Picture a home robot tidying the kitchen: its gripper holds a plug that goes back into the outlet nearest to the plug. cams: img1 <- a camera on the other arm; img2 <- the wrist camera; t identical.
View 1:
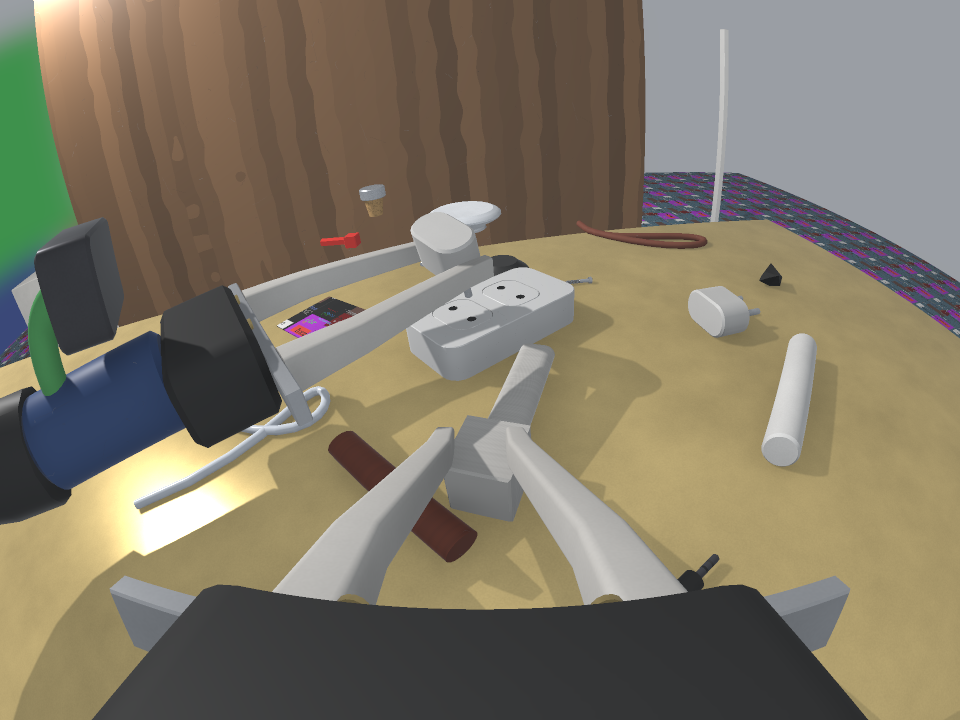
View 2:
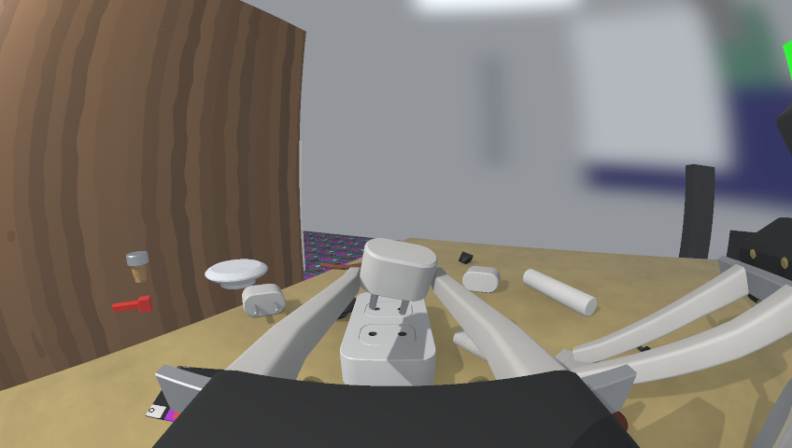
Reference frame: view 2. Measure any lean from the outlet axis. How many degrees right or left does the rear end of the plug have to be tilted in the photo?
11° left.

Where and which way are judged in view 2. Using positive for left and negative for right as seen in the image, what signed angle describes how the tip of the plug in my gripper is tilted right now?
11°

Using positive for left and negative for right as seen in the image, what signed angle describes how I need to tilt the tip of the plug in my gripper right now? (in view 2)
-11°

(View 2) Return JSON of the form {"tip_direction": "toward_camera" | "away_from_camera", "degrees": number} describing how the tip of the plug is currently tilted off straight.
{"tip_direction": "away_from_camera", "degrees": 17}

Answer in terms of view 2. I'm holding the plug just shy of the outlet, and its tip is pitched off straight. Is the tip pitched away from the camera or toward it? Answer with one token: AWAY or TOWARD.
AWAY
